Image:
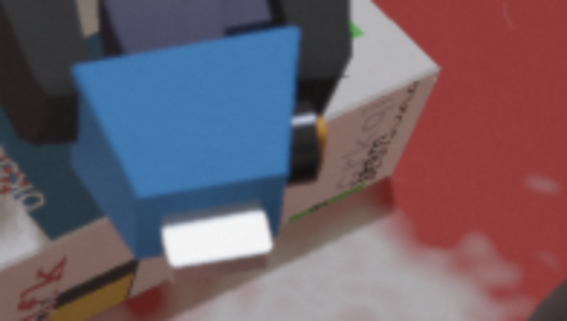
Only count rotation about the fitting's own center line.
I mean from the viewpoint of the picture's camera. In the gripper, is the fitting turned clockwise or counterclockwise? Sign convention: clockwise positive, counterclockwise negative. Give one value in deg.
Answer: -11
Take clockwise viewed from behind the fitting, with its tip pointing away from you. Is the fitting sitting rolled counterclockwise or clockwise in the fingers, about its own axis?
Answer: Clockwise
